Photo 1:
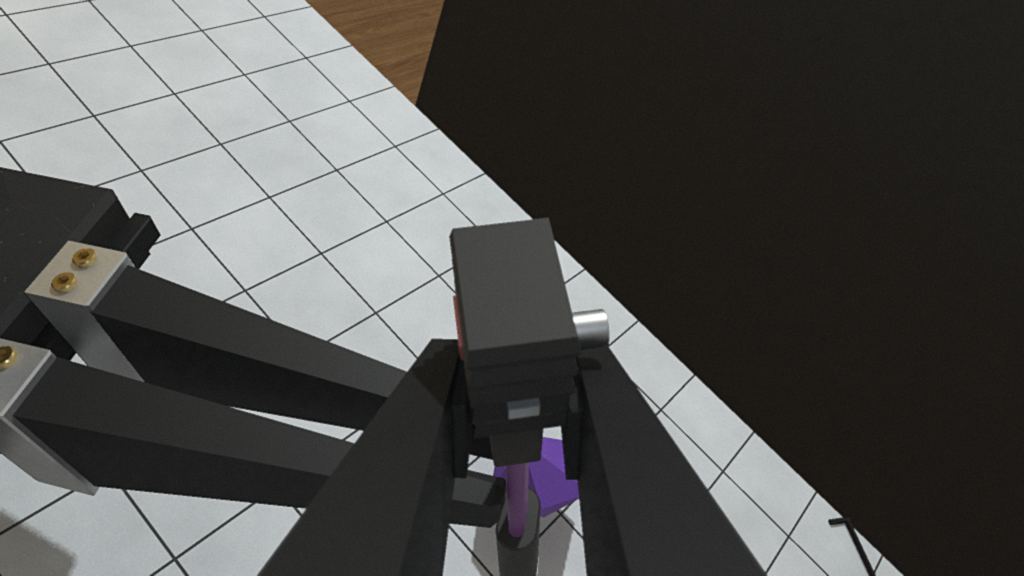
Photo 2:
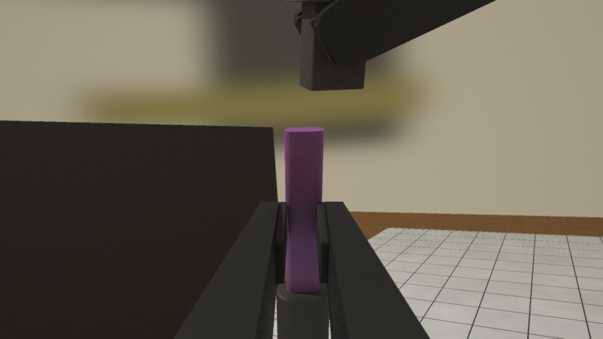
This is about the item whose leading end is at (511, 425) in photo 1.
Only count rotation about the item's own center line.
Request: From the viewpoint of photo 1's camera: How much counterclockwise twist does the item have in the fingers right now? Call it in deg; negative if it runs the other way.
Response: 9.6
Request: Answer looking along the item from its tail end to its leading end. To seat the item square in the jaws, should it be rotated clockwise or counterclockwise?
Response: clockwise
